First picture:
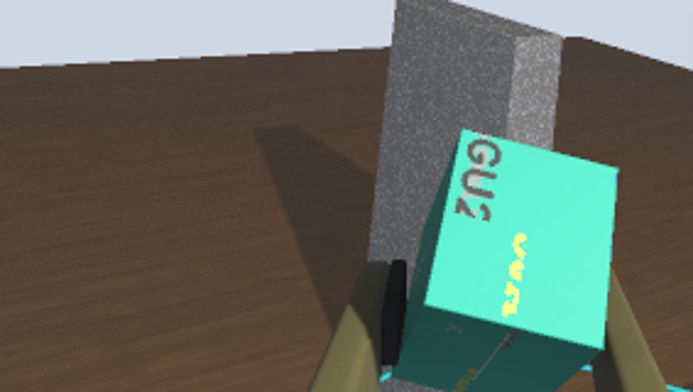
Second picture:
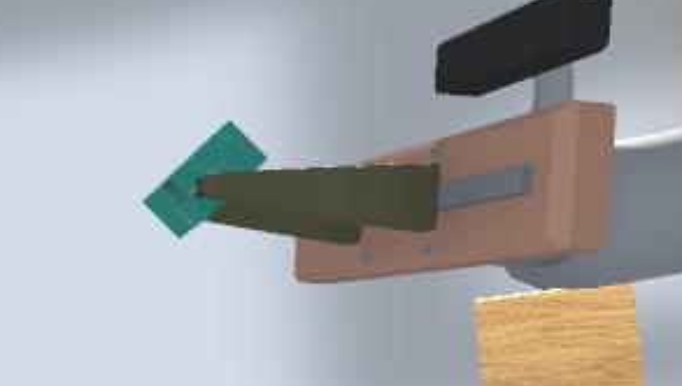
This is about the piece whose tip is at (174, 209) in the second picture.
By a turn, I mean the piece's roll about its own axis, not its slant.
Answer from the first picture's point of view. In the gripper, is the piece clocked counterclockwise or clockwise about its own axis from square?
Clockwise

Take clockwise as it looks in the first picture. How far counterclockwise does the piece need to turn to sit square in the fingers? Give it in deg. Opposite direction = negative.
12

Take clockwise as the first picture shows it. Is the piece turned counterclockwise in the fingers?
No
